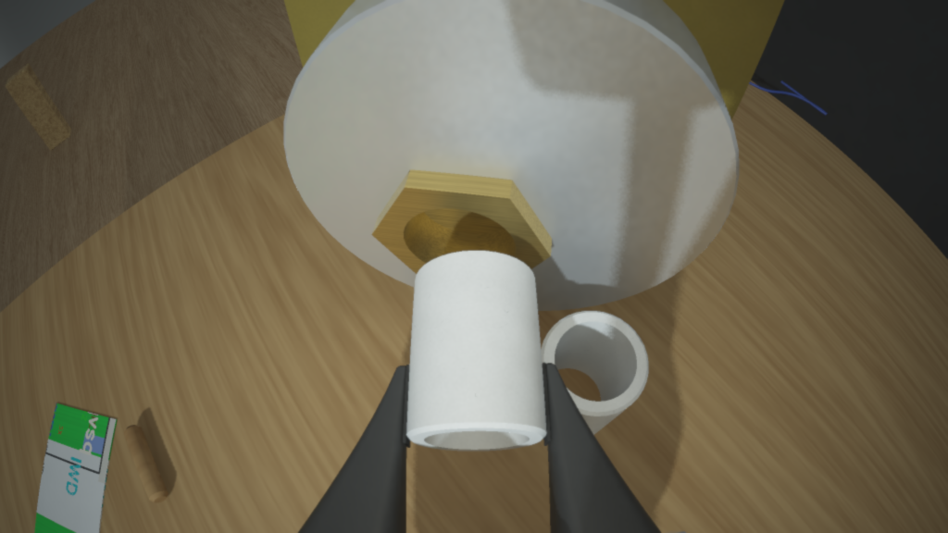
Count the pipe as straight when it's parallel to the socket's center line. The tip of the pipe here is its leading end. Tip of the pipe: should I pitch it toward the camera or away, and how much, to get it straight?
Toward, 2°
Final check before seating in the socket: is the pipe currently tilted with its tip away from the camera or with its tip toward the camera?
It is tilted with its tip 2° away from the camera.
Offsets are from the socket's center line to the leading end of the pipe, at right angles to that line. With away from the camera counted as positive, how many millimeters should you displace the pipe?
1 mm
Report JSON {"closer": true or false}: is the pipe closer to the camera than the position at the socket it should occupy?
{"closer": true}
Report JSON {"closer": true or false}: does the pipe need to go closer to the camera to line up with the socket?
{"closer": false}
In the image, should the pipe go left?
Yes
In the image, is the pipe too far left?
No
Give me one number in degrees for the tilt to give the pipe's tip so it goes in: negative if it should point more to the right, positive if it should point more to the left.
-9°
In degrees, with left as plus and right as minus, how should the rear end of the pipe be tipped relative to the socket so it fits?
+9°
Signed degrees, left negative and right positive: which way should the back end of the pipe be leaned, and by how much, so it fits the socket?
-9°
